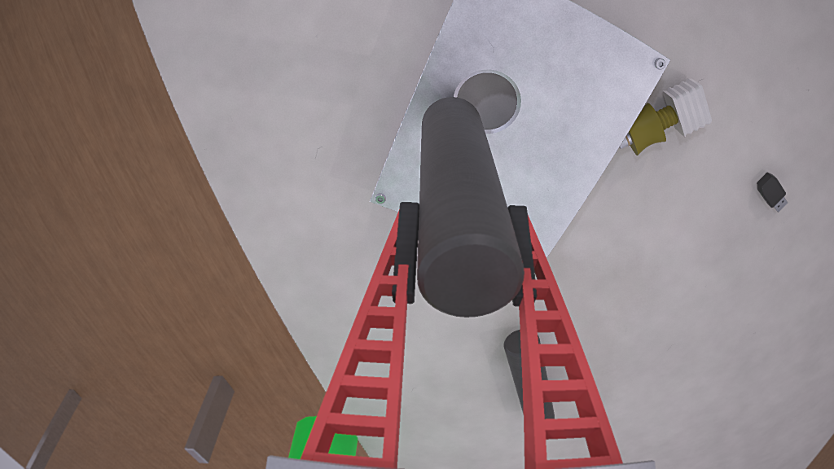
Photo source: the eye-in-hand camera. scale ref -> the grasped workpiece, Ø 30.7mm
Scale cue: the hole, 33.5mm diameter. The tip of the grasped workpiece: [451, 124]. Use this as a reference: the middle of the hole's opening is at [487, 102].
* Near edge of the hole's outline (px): [482, 73]
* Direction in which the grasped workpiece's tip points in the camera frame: [0.02, -0.56, 0.83]
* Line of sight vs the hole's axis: 19 degrees
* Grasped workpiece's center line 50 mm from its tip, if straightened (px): [453, 166]

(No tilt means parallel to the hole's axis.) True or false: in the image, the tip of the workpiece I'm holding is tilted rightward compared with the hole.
False

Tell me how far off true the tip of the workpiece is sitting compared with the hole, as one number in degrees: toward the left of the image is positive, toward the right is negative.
2°

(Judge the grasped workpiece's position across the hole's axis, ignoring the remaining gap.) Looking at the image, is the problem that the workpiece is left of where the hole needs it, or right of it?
It's left of it.

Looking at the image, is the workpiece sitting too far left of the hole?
Yes

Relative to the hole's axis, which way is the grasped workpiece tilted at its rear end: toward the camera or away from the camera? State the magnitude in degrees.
0 degrees

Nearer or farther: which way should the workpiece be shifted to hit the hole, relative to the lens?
Nearer

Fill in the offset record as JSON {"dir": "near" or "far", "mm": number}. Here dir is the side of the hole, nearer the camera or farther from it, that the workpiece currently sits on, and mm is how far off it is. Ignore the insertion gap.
{"dir": "far", "mm": 2.9}
